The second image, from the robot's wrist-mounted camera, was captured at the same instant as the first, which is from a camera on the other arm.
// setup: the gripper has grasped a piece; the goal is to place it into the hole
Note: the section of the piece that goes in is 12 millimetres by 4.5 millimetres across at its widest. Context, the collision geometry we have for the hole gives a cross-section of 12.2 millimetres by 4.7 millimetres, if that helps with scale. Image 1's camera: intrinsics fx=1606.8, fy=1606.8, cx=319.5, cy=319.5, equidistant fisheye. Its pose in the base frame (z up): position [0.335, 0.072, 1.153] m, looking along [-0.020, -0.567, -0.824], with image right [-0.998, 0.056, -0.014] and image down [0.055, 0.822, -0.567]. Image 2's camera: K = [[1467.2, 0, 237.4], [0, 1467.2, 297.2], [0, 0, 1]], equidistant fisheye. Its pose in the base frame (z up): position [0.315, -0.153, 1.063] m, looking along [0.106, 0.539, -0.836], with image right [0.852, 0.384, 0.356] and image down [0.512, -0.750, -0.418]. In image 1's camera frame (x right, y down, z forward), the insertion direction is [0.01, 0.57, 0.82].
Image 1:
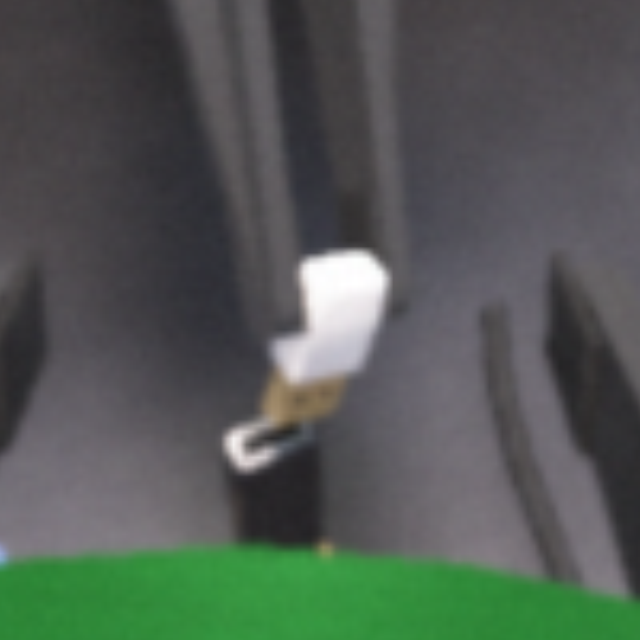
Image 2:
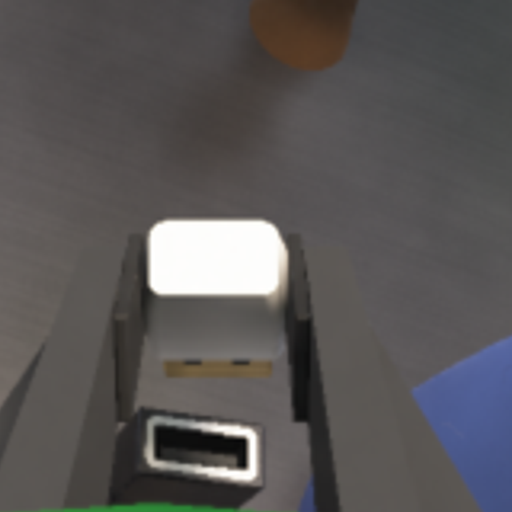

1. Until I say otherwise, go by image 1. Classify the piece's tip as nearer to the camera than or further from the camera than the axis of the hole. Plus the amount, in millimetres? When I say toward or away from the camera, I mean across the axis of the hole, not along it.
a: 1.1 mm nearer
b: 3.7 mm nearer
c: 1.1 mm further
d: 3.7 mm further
b
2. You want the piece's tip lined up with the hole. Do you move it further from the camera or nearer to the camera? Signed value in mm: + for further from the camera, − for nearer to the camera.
+3.7
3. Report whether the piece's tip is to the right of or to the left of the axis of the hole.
right
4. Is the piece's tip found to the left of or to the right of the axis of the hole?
right
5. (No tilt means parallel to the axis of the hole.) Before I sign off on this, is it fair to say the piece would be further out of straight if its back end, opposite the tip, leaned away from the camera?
Yes
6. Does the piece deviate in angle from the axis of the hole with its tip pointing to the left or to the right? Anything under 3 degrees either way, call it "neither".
left
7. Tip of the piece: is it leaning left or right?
Left.
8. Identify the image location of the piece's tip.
(297, 411)
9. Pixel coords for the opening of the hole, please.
(270, 436)
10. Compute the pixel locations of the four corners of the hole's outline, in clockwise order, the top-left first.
(233, 440), (295, 413), (307, 433), (245, 461)
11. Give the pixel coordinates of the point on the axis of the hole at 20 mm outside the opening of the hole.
(265, 376)
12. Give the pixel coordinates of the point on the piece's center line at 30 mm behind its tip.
(344, 276)
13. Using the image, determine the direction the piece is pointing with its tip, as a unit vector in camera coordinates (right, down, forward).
[-0.25, 0.74, 0.62]
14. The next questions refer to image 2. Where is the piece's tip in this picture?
(218, 358)
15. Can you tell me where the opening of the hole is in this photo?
(202, 448)
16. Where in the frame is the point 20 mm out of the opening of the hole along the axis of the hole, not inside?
(263, 387)
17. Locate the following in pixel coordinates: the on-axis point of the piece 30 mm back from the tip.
(214, 260)
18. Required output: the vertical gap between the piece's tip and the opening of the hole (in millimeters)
14.1 mm
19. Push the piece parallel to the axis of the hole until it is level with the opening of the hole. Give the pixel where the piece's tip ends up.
(177, 403)
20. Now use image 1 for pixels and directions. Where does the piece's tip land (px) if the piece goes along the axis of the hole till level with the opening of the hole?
(300, 452)
